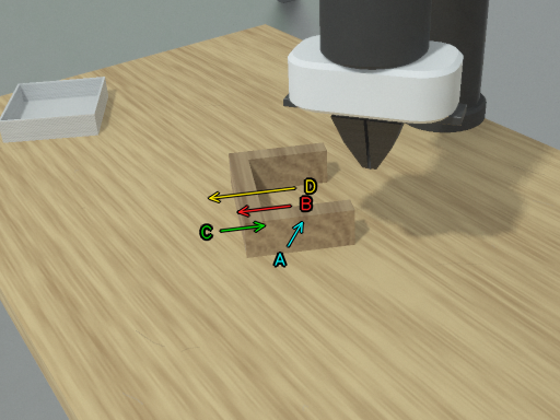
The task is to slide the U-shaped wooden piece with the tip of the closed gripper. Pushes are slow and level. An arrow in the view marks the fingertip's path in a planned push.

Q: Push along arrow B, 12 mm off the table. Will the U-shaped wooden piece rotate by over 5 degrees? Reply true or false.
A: true
